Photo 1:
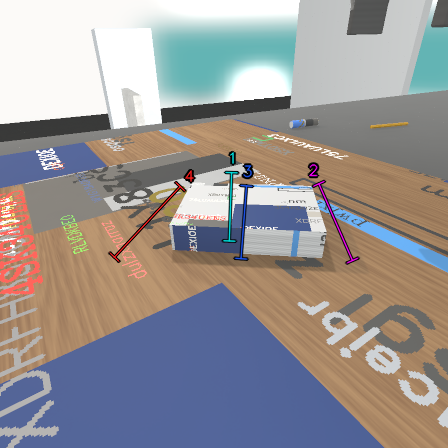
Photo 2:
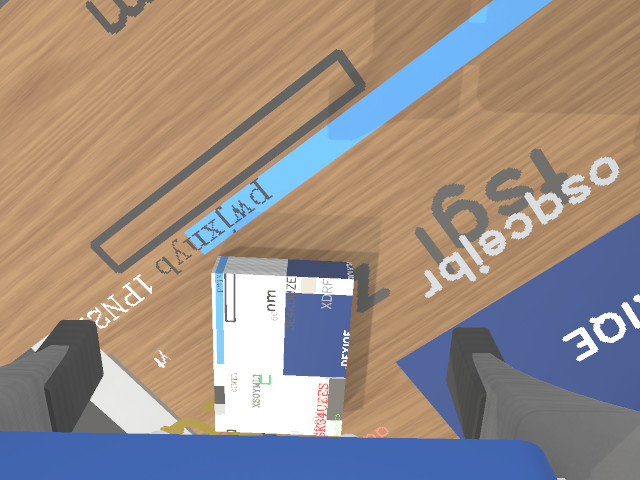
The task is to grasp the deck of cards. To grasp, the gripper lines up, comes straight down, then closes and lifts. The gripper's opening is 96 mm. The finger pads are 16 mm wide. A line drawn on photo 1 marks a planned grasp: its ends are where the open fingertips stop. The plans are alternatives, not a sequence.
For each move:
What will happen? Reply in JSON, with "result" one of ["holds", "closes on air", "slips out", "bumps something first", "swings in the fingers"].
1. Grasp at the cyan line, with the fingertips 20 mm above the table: {"result": "closes on air"}
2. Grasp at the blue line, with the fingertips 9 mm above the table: {"result": "holds"}
